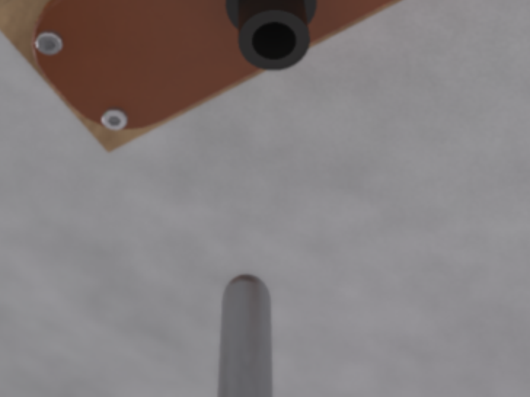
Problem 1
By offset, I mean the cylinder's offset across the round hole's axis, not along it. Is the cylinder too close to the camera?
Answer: No.
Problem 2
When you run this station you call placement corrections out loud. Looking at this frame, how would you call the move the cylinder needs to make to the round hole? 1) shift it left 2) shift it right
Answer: 2
